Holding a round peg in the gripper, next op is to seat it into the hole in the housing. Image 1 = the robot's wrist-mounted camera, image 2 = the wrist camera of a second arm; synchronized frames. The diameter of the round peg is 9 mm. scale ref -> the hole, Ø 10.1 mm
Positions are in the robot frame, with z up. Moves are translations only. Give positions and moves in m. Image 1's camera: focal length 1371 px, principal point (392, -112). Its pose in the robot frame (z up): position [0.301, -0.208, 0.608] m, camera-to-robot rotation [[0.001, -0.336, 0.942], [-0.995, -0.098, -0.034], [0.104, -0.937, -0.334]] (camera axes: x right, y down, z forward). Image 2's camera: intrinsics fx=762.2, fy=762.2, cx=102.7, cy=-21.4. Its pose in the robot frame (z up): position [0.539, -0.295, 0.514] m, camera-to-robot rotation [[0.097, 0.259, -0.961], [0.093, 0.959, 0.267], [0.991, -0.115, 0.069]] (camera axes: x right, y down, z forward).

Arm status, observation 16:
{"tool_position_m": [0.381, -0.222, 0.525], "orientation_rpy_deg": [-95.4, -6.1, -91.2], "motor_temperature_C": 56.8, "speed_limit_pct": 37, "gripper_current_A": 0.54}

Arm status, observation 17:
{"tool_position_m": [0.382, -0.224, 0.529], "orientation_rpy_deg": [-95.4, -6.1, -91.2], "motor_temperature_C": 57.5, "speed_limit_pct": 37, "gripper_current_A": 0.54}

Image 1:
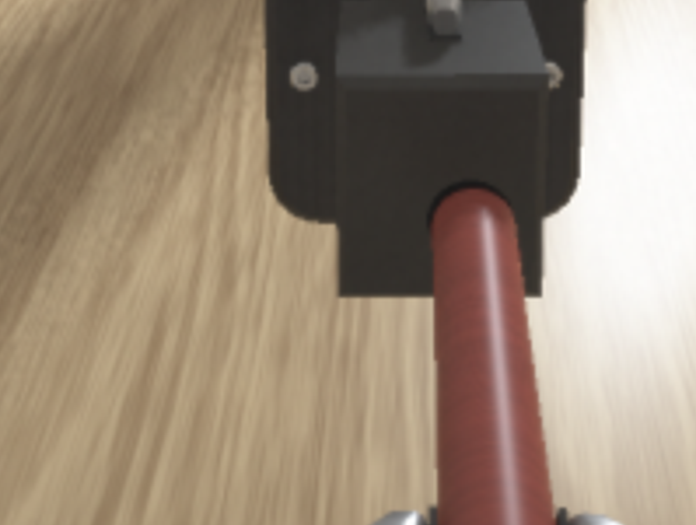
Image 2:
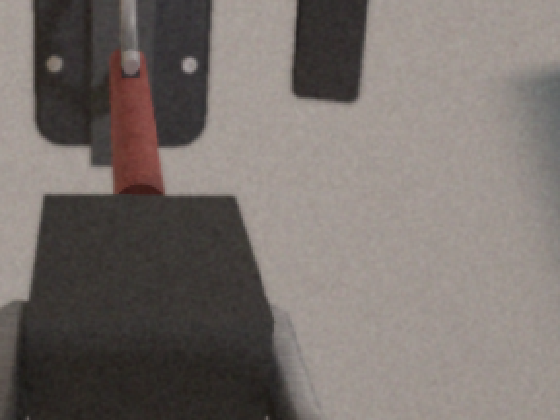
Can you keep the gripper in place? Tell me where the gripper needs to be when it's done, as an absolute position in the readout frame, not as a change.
[0.382, -0.224, 0.529]
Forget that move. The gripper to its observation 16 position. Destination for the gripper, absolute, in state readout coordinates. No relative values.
[0.381, -0.222, 0.525]
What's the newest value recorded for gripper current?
0.54 A
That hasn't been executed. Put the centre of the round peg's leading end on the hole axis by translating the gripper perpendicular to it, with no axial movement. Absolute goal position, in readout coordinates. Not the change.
[0.382, -0.225, 0.525]
